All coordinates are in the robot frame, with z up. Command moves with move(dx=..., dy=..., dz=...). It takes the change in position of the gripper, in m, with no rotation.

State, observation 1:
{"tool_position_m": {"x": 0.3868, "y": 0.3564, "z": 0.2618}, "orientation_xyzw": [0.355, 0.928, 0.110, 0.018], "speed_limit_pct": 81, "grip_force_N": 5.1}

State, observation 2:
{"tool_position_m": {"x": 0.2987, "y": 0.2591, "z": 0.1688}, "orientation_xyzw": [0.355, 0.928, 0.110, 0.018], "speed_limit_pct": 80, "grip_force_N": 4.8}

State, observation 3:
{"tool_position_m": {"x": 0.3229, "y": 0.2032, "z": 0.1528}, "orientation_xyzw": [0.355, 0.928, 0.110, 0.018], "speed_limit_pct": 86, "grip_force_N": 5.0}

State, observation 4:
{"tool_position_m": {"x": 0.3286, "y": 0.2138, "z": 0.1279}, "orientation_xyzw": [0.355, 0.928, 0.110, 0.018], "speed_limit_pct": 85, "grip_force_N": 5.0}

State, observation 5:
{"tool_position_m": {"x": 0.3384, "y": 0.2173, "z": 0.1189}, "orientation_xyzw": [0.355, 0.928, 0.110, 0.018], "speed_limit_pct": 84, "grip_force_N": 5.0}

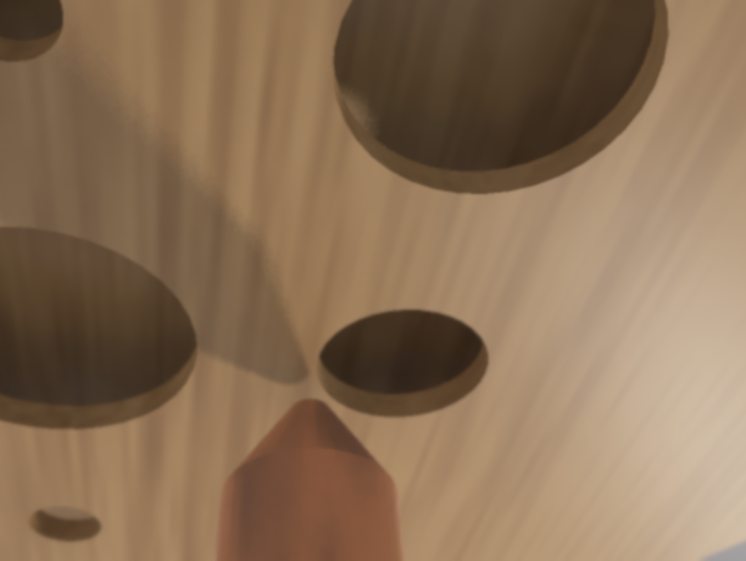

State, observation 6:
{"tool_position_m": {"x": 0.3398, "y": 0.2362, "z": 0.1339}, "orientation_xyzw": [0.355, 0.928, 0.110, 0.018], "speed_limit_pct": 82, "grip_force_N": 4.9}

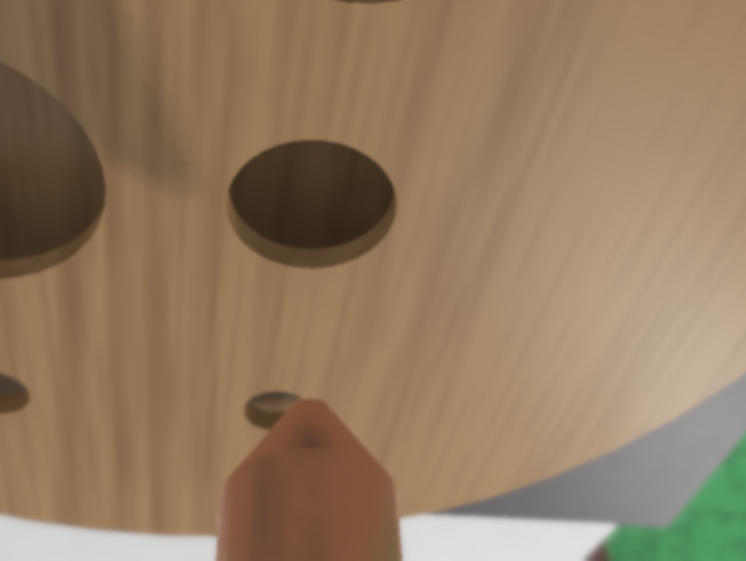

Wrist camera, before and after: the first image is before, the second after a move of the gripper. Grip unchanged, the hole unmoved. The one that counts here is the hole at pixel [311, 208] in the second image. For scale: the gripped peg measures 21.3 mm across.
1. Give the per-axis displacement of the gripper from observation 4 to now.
{"x": 0.0112, "y": 0.0224, "z": 0.0060}

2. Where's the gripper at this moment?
{"x": 0.3398, "y": 0.2362, "z": 0.1339}

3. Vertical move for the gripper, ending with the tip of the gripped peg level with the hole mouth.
move(dx=0.0000, dy=0.0000, dz=-0.0180)
